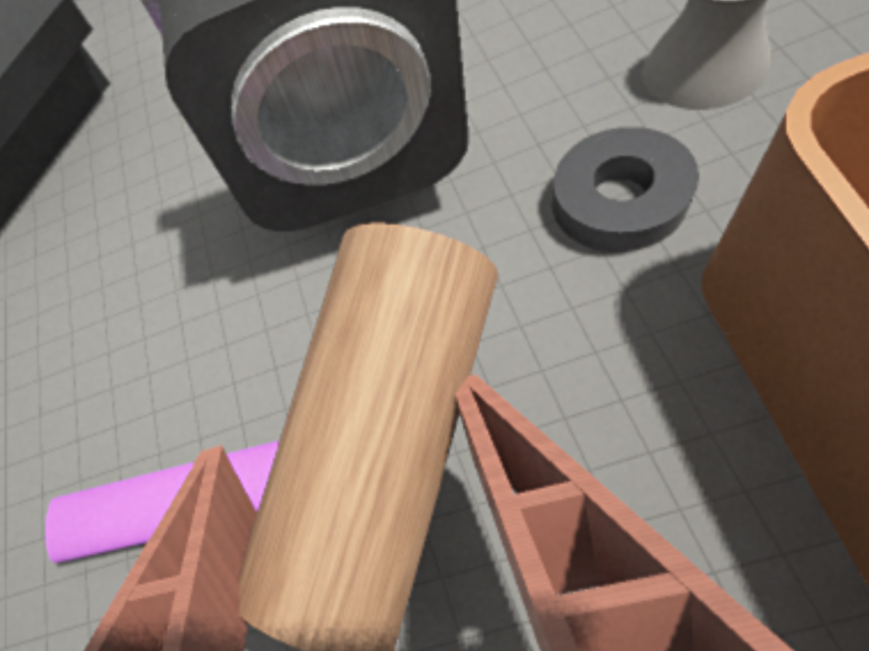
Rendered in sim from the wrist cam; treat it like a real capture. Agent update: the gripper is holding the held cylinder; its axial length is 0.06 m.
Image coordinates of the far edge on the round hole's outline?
(348, 165)
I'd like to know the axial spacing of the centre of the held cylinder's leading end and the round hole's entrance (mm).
28 mm
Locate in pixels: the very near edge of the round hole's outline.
(311, 51)
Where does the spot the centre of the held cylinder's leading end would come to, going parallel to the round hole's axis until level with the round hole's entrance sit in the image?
(381, 138)
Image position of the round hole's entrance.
(332, 114)
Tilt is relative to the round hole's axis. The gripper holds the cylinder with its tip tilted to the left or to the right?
The tip is tilted to the right.
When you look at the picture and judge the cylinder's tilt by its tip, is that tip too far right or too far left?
The tip is too far right.
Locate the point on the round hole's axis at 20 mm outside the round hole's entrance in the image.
(354, 201)
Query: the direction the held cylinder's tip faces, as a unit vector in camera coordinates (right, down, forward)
[0.30, -0.95, 0.12]
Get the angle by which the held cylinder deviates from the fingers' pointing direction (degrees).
54 degrees
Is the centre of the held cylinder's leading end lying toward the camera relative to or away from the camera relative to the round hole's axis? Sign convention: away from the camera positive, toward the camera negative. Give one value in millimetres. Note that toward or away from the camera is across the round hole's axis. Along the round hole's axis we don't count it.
9
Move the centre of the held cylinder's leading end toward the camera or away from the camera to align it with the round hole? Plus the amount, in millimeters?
toward, 9 mm
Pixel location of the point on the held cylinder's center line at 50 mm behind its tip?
(329, 557)
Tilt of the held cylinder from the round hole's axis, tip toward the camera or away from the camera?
toward
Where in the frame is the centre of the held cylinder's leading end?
(418, 259)
